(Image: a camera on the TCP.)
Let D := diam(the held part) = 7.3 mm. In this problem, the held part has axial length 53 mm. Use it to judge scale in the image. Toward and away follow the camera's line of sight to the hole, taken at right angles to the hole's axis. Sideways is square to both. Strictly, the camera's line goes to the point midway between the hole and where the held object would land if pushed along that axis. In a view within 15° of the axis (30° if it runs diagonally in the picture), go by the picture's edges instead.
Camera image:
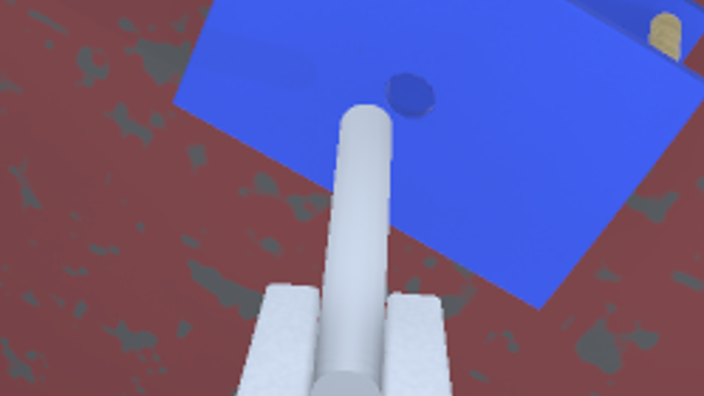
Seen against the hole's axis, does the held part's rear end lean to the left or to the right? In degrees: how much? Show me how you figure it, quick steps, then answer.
Tip at (366,126)
50 mm back along its center line: (347,373)
If it were straight, that would be at (235,357)
The difference has a component of 105.1 px to the right
At about 9.37 px/mm, that's 105.1 / 9.37 = 11.2 mm
Its rear end leans asin(11.2 / 50) = 13° that way, so its tip points to the left
Answer: right, 13°

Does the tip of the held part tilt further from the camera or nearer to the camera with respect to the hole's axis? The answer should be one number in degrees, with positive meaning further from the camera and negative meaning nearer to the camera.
+5

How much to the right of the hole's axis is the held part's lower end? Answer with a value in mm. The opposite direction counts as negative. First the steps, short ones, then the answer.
Tip at (366,126), hole at (409,96)
Gap along the axis ≈ 10.6 mm
Pushed straight in, it lands at (385,91)
Its miss has a component of 23.2 px to the left
Scale that way ≈ 6.74 px/mm
Offset = 23.2 / 6.74 = 3.4 mm
Answer: -3.4
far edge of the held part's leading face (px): (356,146)
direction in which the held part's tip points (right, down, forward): [0.11, -0.61, 0.79]
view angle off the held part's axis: 31°
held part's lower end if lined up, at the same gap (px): (390,132)
